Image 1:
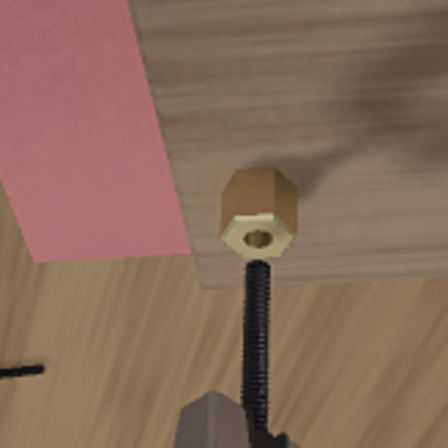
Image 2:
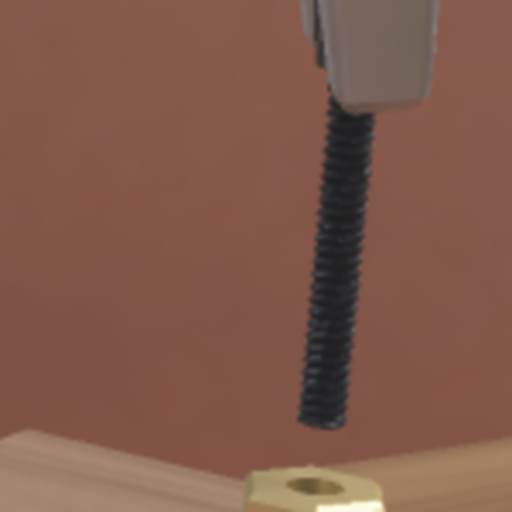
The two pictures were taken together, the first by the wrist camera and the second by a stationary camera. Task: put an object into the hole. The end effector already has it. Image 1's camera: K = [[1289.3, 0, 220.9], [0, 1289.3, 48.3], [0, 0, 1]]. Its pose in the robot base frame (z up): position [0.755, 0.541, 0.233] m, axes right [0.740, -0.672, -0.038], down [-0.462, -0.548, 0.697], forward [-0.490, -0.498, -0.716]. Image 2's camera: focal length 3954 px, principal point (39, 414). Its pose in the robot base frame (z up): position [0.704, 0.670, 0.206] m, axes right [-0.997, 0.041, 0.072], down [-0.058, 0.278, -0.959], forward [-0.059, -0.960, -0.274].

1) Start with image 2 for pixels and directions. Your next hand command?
It's lined up and straight, so guide it straight in.
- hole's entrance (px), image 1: (258, 239)
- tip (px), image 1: (257, 266)
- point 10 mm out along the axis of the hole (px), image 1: (256, 311)
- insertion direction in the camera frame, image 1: [0.04, -0.70, 0.72]
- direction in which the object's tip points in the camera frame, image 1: [0.04, -0.70, 0.71]
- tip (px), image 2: (321, 423)
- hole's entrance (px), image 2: (314, 486)
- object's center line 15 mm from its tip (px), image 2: (346, 171)
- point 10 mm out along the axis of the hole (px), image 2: (330, 321)
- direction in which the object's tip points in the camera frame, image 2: [-0.07, 0.96, 0.27]
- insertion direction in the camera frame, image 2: [-0.07, 0.96, 0.27]
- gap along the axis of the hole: 3.9 mm
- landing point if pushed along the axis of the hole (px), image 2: (315, 486)
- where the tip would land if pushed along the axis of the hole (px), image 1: (258, 239)
